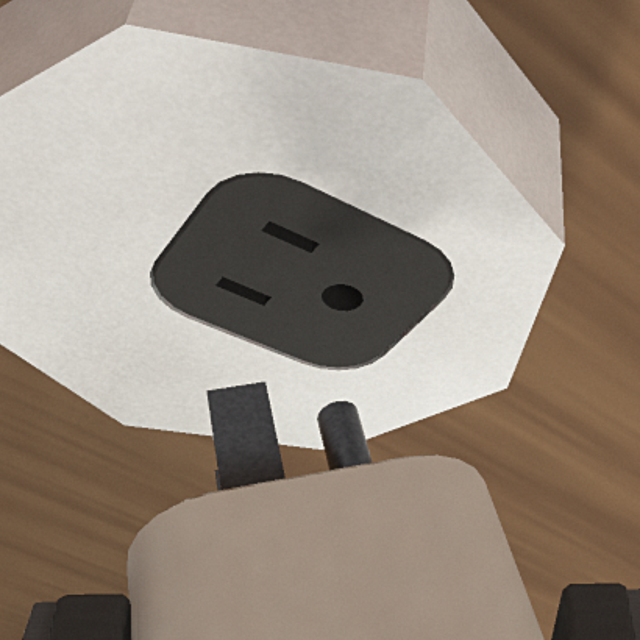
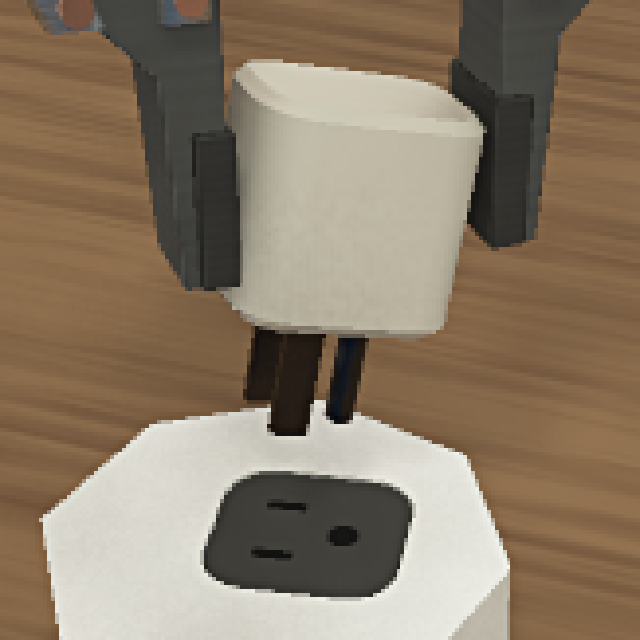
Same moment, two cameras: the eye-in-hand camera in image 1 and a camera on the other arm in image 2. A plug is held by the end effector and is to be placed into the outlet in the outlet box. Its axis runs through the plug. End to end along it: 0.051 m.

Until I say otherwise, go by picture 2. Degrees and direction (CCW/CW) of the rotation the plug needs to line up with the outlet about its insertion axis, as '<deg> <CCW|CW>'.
30 CW
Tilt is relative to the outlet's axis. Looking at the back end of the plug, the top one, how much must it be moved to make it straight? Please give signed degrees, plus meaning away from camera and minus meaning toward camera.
-14°
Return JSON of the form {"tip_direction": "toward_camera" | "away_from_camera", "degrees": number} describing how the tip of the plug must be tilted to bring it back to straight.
{"tip_direction": "away_from_camera", "degrees": 14}
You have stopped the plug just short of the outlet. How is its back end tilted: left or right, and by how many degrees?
Right, 13°
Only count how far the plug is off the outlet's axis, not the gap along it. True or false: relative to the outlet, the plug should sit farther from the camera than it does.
False
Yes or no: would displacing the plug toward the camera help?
Yes
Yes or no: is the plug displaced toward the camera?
No
